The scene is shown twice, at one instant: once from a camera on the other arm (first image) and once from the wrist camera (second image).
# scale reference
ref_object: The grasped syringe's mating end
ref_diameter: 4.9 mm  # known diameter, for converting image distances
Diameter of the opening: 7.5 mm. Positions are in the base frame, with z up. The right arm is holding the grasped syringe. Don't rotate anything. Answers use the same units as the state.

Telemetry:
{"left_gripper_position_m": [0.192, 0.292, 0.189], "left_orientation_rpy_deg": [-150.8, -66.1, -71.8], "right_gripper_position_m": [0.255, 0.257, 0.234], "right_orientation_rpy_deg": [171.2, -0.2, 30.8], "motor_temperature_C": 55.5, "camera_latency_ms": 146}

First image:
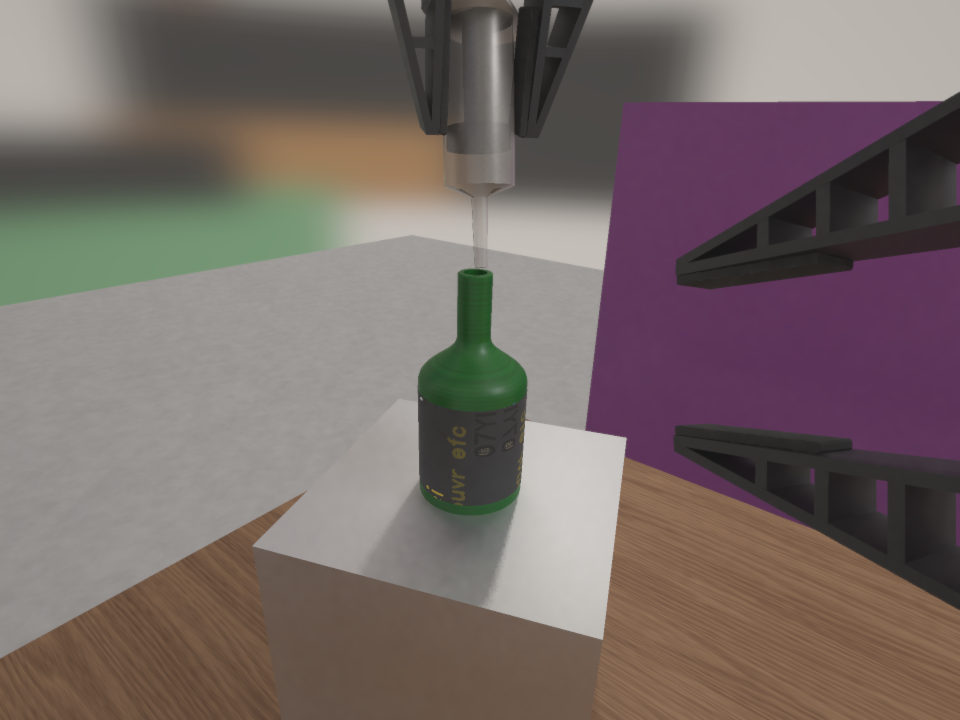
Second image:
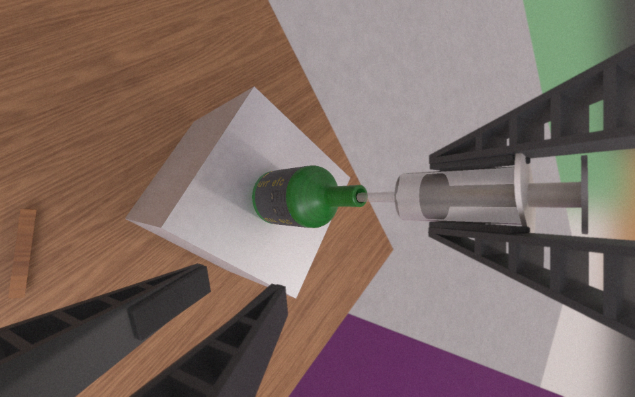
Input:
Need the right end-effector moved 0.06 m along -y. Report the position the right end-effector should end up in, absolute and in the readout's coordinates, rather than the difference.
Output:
[0.255, 0.197, 0.234]

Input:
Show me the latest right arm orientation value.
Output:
[171.2, -0.2, 30.8]
